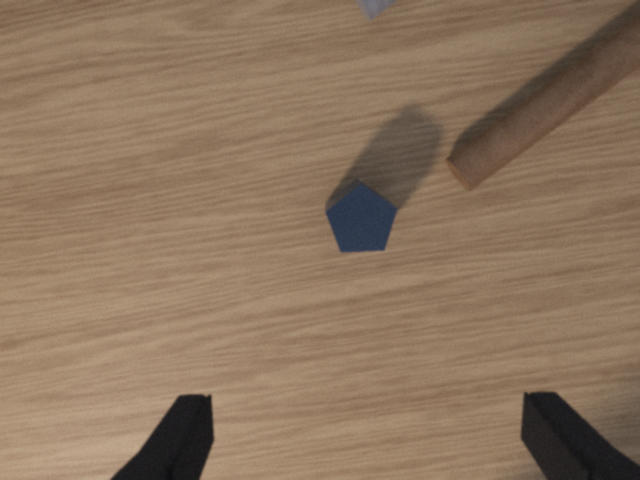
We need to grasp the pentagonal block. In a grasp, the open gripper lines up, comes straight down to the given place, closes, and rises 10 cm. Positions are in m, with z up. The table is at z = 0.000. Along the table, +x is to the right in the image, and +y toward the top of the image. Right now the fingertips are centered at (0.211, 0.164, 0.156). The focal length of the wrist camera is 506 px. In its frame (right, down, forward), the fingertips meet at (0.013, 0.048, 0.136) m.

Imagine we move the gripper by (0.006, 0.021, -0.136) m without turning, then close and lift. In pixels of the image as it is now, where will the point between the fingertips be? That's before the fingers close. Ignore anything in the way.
(358, 239)

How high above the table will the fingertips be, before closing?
0.020 m

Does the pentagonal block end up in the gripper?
Yes
